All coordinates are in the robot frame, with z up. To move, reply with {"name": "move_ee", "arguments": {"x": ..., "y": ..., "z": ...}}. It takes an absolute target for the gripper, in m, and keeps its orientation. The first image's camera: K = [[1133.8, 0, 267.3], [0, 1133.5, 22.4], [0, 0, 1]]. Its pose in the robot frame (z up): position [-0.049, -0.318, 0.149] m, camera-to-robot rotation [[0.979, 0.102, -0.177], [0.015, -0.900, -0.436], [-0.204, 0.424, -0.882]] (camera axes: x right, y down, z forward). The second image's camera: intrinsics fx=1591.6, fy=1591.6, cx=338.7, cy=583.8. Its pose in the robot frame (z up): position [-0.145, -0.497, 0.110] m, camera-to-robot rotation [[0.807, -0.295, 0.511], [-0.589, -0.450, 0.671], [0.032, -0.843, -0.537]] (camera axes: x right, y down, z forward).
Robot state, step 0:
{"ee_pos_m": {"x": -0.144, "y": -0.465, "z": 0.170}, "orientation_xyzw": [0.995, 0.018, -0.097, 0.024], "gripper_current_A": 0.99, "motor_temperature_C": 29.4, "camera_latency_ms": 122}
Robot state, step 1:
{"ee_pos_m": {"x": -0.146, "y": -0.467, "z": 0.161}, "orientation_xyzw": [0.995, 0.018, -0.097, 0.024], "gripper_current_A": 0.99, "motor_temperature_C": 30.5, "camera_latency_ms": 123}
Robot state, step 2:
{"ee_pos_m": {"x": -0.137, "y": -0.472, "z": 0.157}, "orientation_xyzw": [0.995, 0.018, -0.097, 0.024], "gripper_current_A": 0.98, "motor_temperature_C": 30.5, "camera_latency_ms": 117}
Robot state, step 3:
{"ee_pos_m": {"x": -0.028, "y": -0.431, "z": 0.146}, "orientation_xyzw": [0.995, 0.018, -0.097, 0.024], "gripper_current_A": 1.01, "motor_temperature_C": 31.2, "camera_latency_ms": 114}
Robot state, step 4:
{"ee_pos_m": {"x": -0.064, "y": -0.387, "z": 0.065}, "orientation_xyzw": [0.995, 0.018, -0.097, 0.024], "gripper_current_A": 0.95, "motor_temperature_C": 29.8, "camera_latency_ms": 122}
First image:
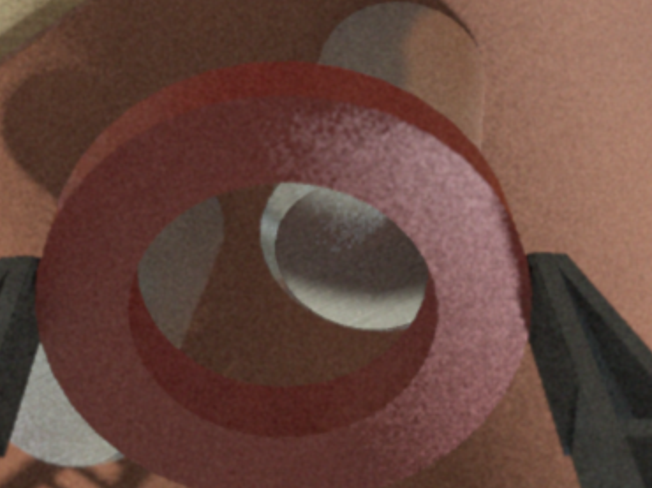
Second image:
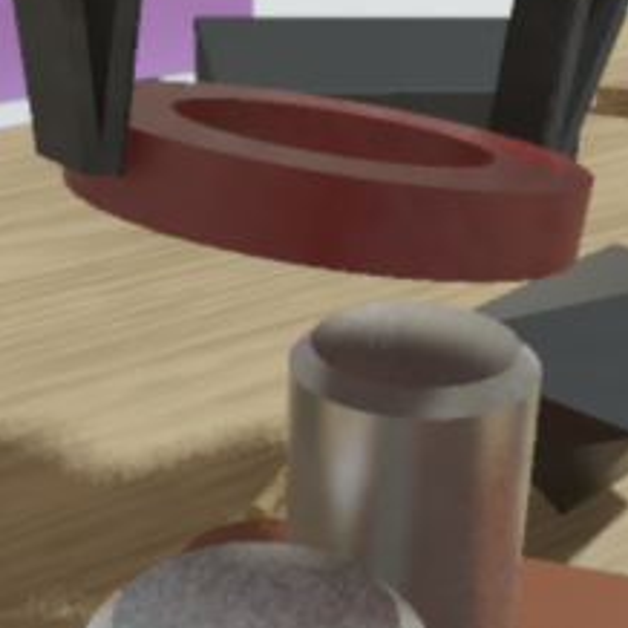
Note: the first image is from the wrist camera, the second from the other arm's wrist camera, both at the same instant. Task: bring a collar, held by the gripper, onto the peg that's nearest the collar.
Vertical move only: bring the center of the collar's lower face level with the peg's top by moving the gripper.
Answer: {"name": "move_ee", "arguments": {"x": -0.064, "y": -0.387, "z": 0.054}}

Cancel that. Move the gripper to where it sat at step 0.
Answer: {"name": "move_ee", "arguments": {"x": -0.144, "y": -0.465, "z": 0.170}}

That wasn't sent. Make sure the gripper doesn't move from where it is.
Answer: {"name": "move_ee", "arguments": {"x": -0.064, "y": -0.387, "z": 0.065}}
